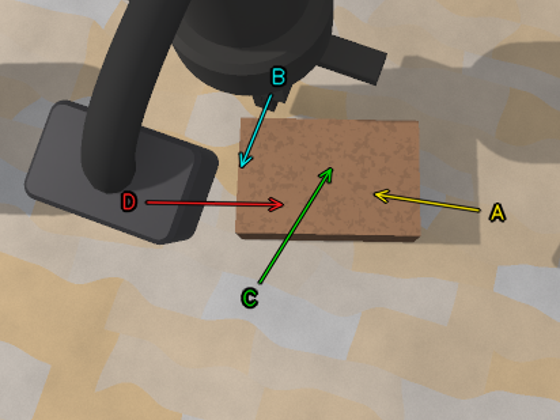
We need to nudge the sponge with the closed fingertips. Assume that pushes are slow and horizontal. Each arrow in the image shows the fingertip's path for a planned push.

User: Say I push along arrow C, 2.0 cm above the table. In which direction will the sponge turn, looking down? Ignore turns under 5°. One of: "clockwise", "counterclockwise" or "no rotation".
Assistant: clockwise
